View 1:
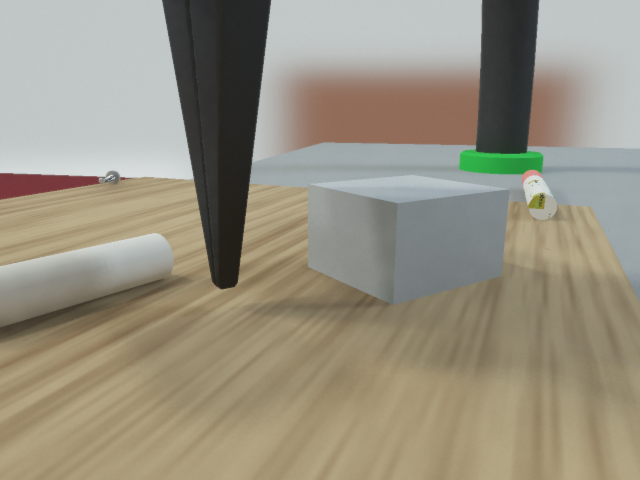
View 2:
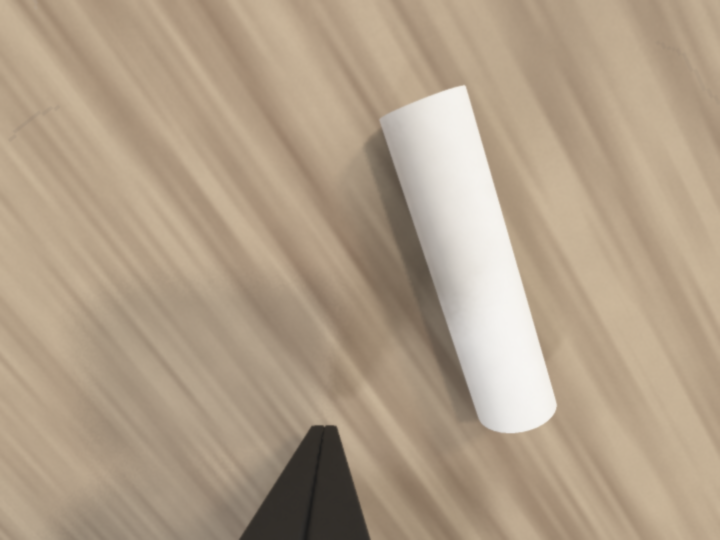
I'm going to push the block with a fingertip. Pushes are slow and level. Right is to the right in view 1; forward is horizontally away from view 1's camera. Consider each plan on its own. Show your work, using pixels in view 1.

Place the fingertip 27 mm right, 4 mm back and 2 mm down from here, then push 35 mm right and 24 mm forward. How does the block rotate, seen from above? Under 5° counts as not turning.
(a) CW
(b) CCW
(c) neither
Center of mass: [404, 229]
Path: [306, 297] to [404, 275]
Looking along the push, its line passes 18 mm right of the center of mass.
Pushing on the right turns it counterclockwise.
Answer: b

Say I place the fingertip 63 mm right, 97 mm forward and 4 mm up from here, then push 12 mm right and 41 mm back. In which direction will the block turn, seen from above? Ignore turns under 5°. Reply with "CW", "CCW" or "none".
Center of mass: [404, 229]
Path: [383, 216] to [422, 235]
Looking along the push, its line passes 14 mm left of the center of mass.
Pushing on the left turns it clockwise.
Answer: CW

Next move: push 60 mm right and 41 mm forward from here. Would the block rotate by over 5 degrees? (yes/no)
Center of mass: [404, 229]
Path: [225, 286] to [392, 253]
Looking along the push, its line passes 1 mm left of the center of mass.
That leaves almost no lever to turn it.
Answer: no
